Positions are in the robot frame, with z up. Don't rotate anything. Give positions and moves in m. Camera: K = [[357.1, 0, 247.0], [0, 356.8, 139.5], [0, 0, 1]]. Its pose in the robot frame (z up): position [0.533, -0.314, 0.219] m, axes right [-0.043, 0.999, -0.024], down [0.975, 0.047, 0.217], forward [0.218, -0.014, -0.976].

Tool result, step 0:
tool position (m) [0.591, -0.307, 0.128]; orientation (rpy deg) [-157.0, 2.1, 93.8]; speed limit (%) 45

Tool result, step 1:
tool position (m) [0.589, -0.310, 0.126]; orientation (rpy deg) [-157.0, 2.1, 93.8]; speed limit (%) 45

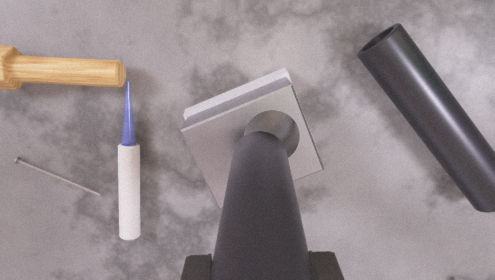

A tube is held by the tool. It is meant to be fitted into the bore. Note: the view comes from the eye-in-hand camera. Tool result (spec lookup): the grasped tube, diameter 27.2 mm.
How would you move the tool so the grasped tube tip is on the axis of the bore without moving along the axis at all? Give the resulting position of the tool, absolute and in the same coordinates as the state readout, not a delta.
[0.582, -0.304, 0.126]

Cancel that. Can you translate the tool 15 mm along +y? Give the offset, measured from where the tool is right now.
[0.000, 0.015, 0.000]

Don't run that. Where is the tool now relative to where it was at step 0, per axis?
[-0.002, -0.003, -0.002]
